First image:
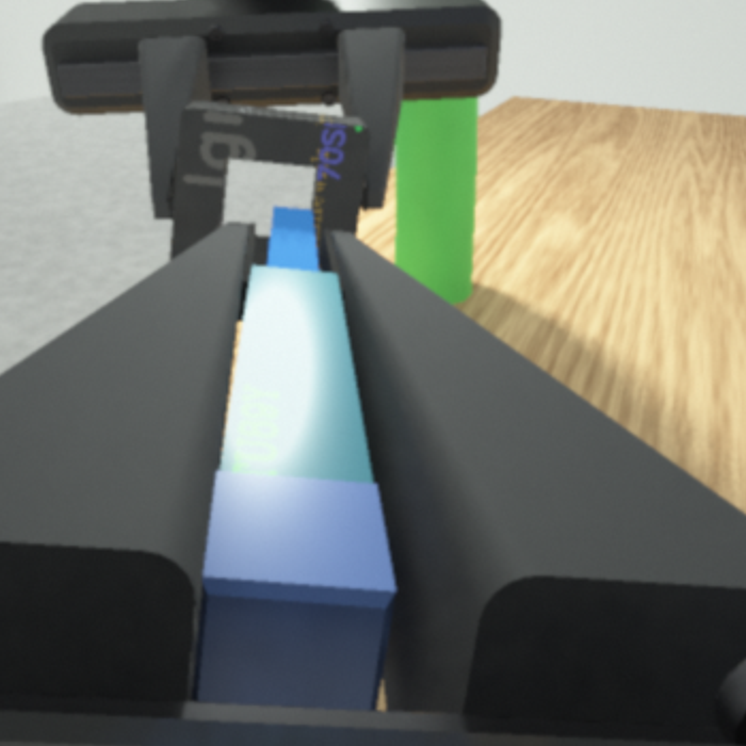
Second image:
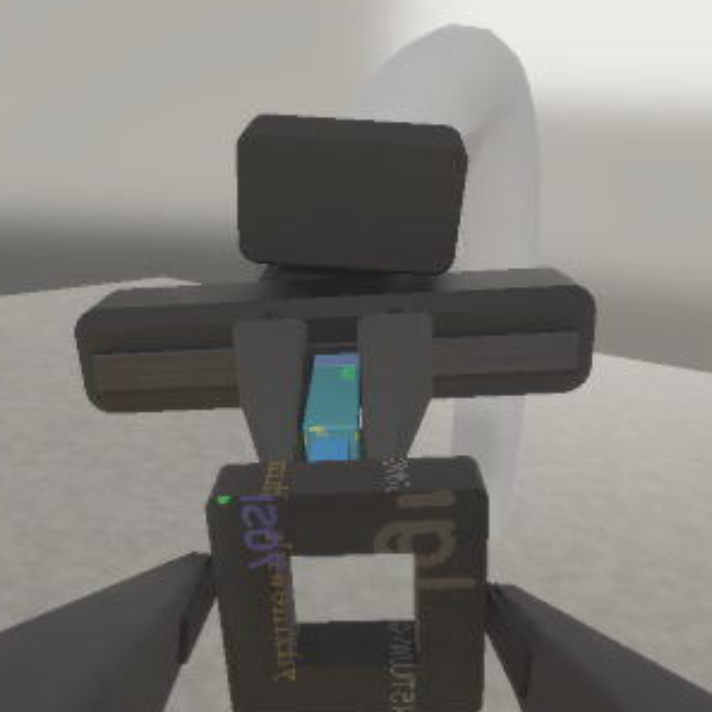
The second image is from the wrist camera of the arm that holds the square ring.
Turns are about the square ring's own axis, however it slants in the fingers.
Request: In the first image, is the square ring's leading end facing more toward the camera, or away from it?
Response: toward
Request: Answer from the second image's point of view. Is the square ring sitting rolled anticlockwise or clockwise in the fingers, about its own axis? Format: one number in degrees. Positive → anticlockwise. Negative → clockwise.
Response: 9
